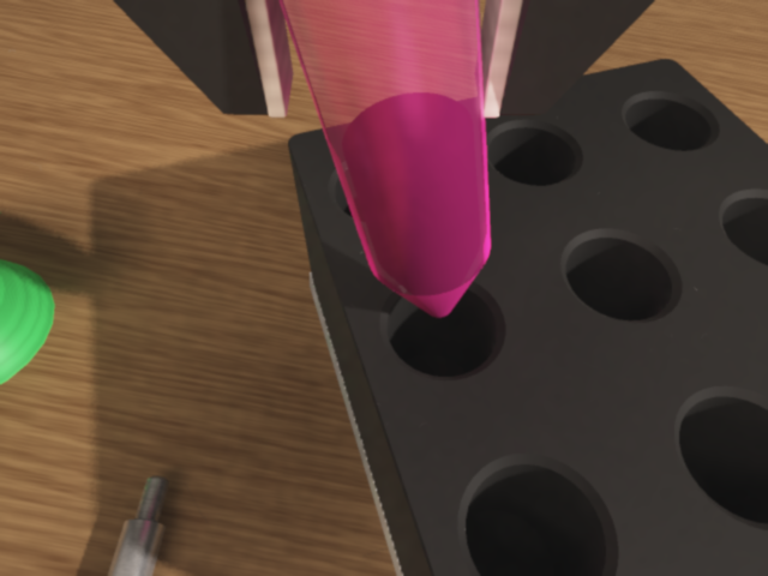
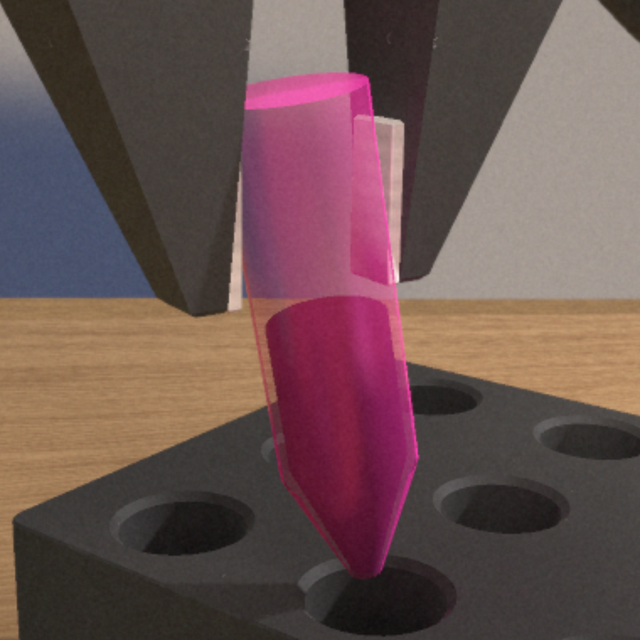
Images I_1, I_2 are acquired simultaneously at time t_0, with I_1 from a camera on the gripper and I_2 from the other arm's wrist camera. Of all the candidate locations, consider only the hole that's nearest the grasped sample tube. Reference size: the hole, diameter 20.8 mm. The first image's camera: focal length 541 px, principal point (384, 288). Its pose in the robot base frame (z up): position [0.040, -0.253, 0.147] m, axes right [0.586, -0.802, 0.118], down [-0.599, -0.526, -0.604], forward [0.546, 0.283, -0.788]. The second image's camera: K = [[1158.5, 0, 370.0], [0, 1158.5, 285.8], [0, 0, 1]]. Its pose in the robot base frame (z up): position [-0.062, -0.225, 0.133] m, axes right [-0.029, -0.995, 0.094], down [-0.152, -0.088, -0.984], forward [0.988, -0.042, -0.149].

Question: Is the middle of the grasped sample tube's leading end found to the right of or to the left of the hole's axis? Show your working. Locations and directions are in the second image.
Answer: Tip at (365, 569), hole at (376, 592)
Gap along the axis ≈ 3.2 mm
Pushed straight in, it lands at (365, 588)
Its miss has a component of 11.3 px to the left
Scale that way ≈ 6.89 px/mm
Offset = 11.3 / 6.89 = 1.6 mm
Answer: Left

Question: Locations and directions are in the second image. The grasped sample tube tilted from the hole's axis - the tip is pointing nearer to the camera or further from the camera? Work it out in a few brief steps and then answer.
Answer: If it were straight, the grasped sample tube would be seen about 62° from end-on
It's seen about 56° from end-on
Its back end leans 62 - 56 = 6° nearer to the camera, so its tip points further from the camera
Answer: Further

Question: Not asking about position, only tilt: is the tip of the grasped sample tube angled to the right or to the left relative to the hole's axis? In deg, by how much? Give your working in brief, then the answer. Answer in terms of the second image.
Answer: Tip at (365, 569)
50 mm back along its center line: (314, 244)
If it were straight, that would be at (374, 230)
The difference has a component of 57.6 px to the left
At about 7.58 px/mm, that's 57.6 / 7.58 = 7.6 mm
Its back end leans asin(7.6 / 50) = 9° that way, so its tip points to the right
Answer: Right, 9°

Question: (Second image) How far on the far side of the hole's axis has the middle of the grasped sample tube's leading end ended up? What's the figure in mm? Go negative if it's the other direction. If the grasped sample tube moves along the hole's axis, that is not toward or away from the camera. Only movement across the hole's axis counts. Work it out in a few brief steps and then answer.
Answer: The second image: tip at (365, 569), hole at (376, 592)
The first image: tip at (439, 306), hole at (442, 323)
Let g be the gap along the axis, d the offset away from the second image's camera, and s the offset to the right in the second image
s ≈ -1.6 mm
In the second image it looks 3.2 mm out along the axis: 0.87 g + 0.49 d = 3.2
In the first image it looks 3.0 mm out along the axis: 0.53 g + 0.76 d - 0.38 s = 3.0
Solving: g = 3.1 mm, d = 1.0 mm
Answer: 1.0
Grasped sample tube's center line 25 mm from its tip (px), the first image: (421, 212)
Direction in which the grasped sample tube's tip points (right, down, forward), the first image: [0.19, 0.57, 0.80]
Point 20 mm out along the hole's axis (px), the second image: (379, 463)
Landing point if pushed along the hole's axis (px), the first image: (437, 315)

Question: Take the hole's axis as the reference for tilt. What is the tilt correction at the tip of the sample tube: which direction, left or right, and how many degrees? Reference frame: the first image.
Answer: Left, 11°

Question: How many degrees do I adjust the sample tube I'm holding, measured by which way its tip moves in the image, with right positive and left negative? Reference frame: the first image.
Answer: -11°
